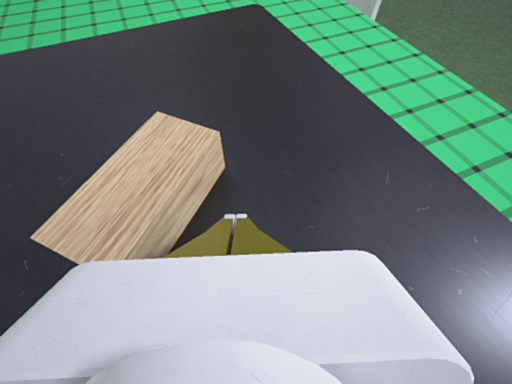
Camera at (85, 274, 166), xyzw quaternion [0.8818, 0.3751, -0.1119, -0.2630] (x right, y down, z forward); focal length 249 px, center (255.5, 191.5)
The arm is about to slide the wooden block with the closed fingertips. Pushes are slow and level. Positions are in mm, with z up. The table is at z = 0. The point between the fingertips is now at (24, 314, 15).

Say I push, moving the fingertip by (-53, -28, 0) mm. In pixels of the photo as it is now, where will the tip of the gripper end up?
(156, 201)

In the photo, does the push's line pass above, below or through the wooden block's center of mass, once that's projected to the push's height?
Through it

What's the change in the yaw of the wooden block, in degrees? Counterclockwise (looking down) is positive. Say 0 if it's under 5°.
0
